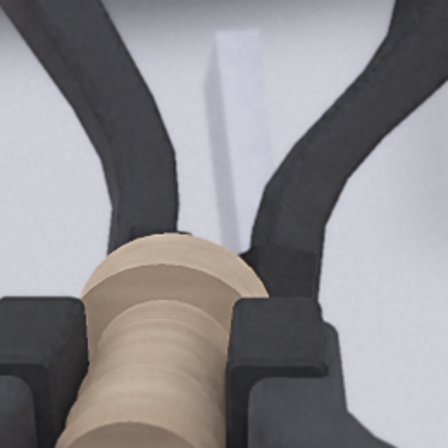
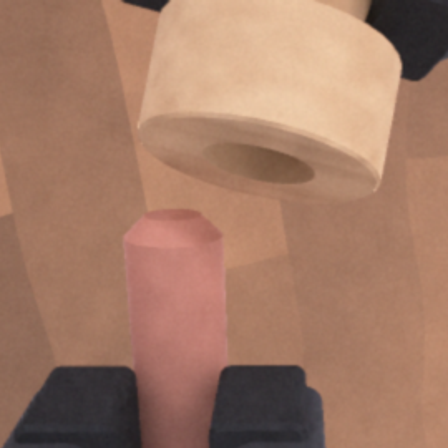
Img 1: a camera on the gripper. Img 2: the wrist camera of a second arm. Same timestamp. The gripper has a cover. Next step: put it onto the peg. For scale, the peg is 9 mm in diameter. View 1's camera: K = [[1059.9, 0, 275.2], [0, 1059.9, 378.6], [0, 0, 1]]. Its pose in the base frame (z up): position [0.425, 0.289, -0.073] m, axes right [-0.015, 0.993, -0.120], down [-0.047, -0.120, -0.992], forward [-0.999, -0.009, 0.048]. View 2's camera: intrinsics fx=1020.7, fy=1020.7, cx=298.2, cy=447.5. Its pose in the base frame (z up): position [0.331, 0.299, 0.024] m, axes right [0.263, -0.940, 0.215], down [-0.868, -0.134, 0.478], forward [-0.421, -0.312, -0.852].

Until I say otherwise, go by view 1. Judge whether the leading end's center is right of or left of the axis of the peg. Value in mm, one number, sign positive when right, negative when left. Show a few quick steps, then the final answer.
Leading end at [176, 328], peg at [236, 370]
Gap along the axis ≈ 4.9 mm
Pushed straight on, it lands at [169, 330]
Its miss has a component of 67.4 px left
Scale that way ≈ 8.97 px/mm
Offset = 67.4 / 8.97 = 7.5 mm
Answer: -7.5

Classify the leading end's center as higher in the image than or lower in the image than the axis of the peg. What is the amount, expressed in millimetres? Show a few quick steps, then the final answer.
Leading end at [176, 328], peg at [236, 370]
Gap along the axis ≈ 4.9 mm
Pushed straight on, it lands at [169, 330]
Its miss has a component of 39.3 px up in the image
Scale that way ≈ 9.11 px/mm
Offset = 39.3 / 9.11 = 4.3 mm
Answer: 4.3 mm higher

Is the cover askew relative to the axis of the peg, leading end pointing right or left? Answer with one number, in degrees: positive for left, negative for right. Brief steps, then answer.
Leading end at [176, 328]
20 mm back along its center line: [154, 413]
If it were straight, that would be at [213, 317]
The difference has a component of 53.7 px left
At about 11.41 px/mm, that's 53.7 / 11.41 = 4.7 mm
Its tail end leans asin(4.7 / 20) = 14° that way, so its leading end points right
Answer: -14

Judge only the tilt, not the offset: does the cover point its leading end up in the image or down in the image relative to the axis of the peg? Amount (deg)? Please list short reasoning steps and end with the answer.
Leading end at [176, 328]
20 mm back along its center line: [154, 413]
If it were straight, that would be at [213, 317]
The difference has a component of 96.0 px down in the image
At about 11.53 px/mm, that's 96.0 / 11.53 = 8.3 mm
Its tail end leans asin(8.3 / 20) = 25° that way, so its leading end points up in the image
Answer: 25 degrees up
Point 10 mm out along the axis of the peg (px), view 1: [257, 369]
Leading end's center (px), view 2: [258, 164]
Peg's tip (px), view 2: [172, 214]
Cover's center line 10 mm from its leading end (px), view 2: [280, 49]
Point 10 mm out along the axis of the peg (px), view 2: [165, 97]
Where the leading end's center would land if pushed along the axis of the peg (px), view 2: [260, 222]

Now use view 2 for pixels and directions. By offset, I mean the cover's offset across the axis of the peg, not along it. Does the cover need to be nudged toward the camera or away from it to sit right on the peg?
Away from it

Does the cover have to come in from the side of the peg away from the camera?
No
